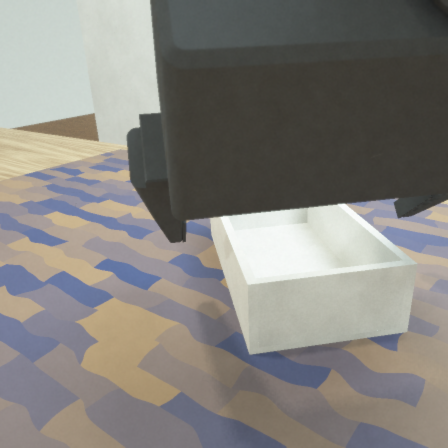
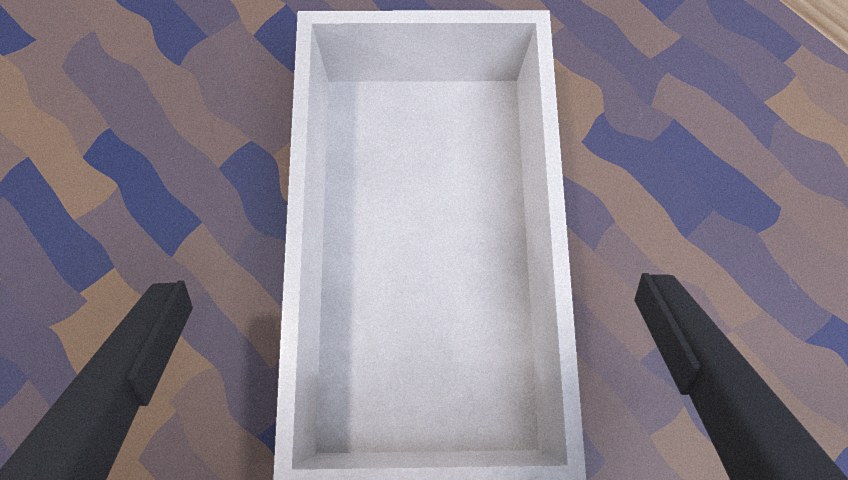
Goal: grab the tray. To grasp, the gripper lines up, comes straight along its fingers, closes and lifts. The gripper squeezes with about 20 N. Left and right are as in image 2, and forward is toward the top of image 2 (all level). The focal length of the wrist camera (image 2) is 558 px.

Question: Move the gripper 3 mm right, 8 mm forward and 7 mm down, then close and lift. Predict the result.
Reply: It's held firmly, and lifts cleanly.
